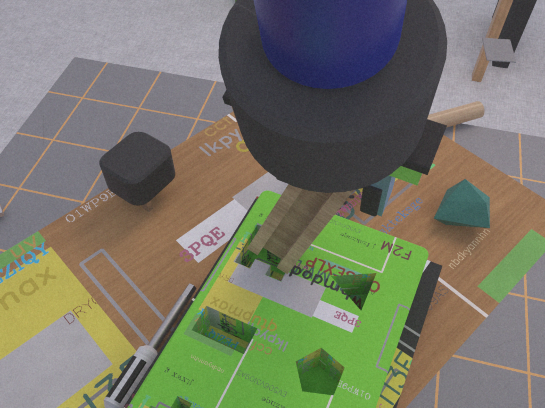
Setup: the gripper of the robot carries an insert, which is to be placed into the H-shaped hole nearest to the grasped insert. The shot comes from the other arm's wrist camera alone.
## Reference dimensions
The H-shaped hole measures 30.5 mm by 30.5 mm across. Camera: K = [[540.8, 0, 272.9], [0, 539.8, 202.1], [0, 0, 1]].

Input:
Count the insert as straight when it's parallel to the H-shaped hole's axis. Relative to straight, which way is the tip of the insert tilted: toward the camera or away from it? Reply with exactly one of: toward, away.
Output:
toward

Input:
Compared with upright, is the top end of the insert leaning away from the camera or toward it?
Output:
away

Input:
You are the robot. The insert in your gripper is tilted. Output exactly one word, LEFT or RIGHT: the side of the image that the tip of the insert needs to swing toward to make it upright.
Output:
RIGHT

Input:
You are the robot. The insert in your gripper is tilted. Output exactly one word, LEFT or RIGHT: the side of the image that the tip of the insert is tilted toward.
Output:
LEFT

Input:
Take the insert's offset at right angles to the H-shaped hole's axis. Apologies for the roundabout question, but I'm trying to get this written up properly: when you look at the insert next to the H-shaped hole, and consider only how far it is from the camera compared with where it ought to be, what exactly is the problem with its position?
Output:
It's too close to the camera

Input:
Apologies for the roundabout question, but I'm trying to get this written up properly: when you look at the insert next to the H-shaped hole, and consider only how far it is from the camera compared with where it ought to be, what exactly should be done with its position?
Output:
Move it farther from the camera

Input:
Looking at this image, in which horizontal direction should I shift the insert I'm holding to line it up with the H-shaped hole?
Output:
To the left.

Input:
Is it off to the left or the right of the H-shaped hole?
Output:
right

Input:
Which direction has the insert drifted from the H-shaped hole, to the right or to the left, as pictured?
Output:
It has drifted to the right.
